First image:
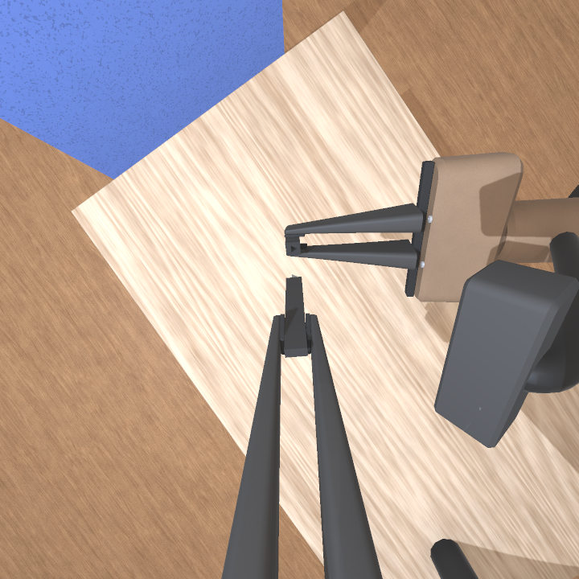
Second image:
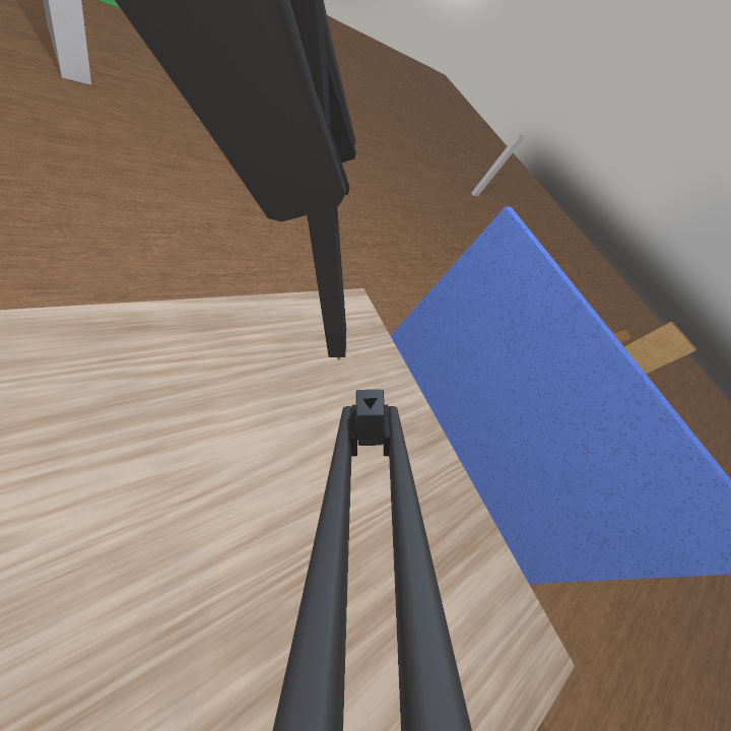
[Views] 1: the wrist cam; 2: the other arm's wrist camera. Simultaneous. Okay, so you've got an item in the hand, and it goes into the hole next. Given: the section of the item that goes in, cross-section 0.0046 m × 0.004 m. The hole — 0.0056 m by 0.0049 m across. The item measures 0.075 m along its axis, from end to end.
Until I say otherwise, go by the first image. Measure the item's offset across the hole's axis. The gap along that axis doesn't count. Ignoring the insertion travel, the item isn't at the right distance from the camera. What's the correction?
Bring it closer to the camera.
